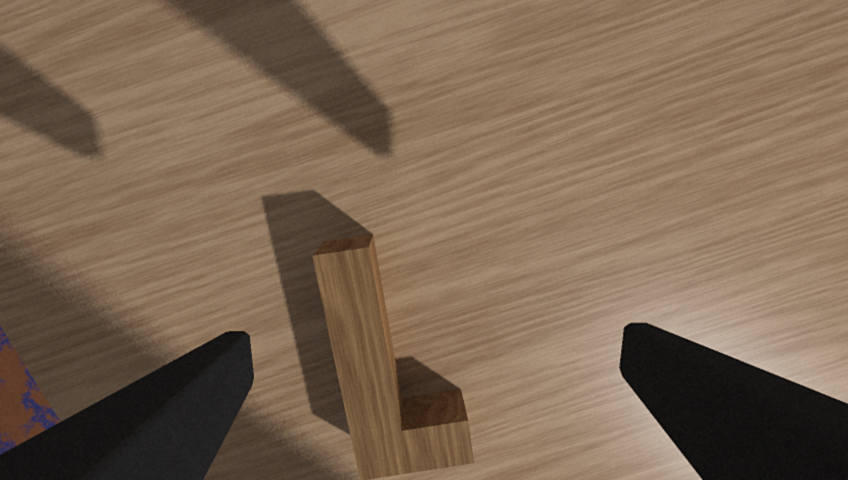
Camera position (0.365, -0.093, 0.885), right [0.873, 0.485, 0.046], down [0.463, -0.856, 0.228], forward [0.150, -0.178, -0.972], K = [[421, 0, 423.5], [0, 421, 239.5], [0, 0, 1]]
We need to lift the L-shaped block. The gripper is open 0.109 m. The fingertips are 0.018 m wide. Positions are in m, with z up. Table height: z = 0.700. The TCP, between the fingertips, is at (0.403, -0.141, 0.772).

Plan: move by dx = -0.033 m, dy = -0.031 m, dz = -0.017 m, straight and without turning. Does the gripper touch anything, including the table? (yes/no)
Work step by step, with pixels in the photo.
Path of the gripper's tip: (440, 352) to (305, 359)
Height above the table: 0.072 m to 0.056 m
Nothing is in the way.
Answer: no
